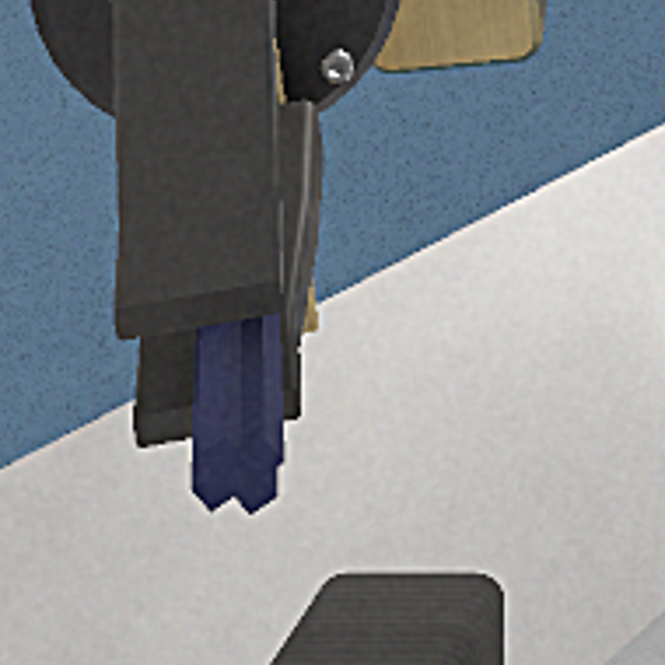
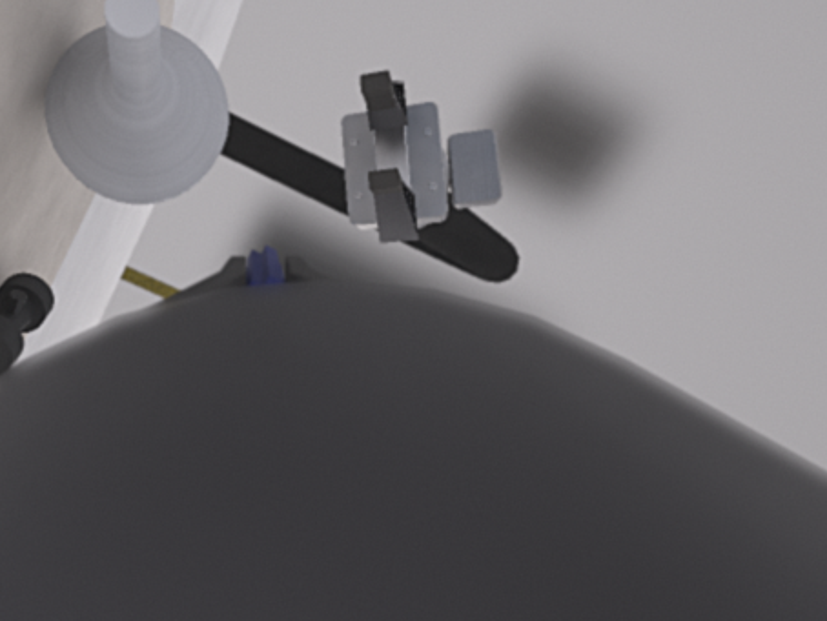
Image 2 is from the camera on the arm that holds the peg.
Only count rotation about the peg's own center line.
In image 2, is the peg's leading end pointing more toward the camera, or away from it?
away
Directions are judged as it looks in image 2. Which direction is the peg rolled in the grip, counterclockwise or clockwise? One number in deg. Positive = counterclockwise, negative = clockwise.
-27.1
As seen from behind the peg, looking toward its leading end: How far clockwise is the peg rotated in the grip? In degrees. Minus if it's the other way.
+27.1
